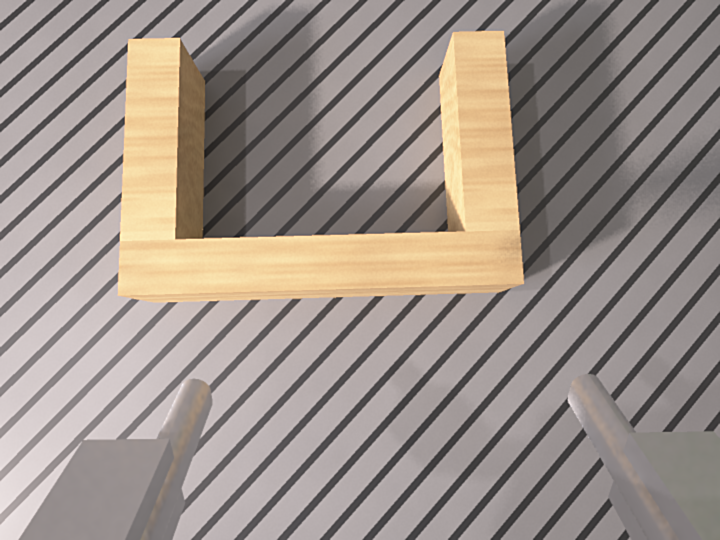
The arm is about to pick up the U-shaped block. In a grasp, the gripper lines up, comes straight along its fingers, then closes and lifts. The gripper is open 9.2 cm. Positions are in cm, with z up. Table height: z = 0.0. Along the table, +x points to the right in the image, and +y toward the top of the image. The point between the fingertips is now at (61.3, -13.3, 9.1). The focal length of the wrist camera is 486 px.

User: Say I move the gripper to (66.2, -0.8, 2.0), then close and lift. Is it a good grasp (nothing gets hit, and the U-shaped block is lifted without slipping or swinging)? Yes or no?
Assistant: Yes

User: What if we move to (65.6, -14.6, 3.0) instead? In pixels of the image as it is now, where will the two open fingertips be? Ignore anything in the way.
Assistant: (373, 412) and (615, 409)

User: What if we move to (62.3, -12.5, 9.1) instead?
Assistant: (254, 362) and (606, 358)

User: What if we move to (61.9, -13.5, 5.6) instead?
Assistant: (263, 387) and (543, 384)

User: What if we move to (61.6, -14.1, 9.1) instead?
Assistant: (223, 424) and (582, 419)
